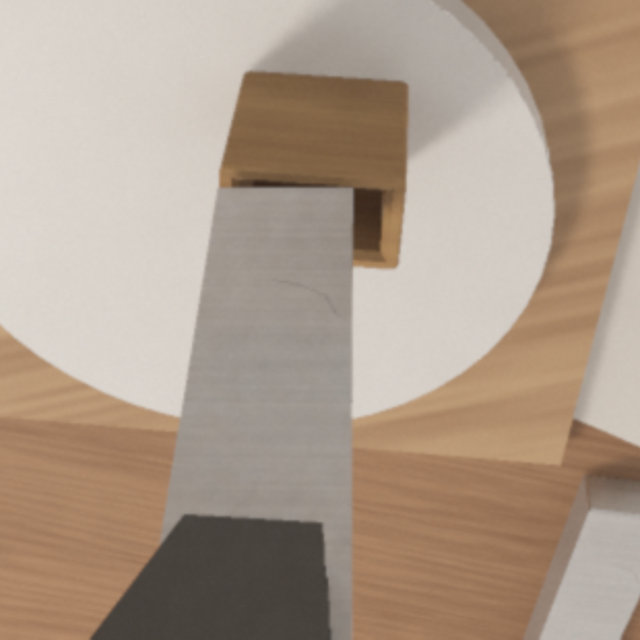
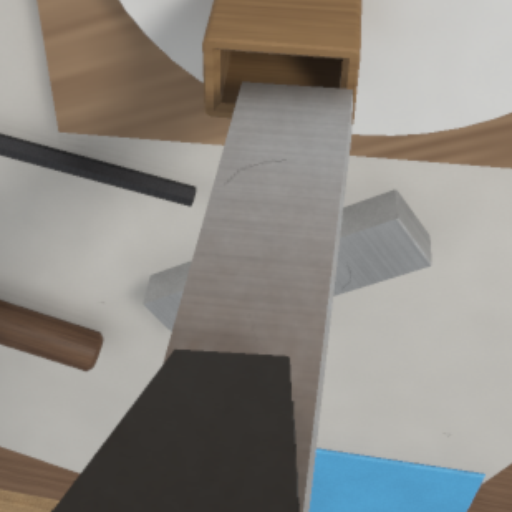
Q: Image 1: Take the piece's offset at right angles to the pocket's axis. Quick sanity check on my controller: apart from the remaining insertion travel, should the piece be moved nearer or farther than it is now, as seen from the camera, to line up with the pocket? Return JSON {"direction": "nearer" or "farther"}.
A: {"direction": "farther"}

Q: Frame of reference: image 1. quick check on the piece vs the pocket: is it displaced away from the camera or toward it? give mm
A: toward the camera, 2.3 mm

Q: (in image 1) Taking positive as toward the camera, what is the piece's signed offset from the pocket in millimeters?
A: +2.3 mm

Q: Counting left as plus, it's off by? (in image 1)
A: 3.3 mm

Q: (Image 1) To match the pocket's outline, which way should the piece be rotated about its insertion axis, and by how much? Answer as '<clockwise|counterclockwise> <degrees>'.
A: clockwise 3

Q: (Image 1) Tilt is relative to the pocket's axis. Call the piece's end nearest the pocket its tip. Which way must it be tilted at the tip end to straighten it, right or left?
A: right

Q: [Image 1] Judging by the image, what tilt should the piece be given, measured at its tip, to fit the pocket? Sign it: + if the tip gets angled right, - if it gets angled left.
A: 3°
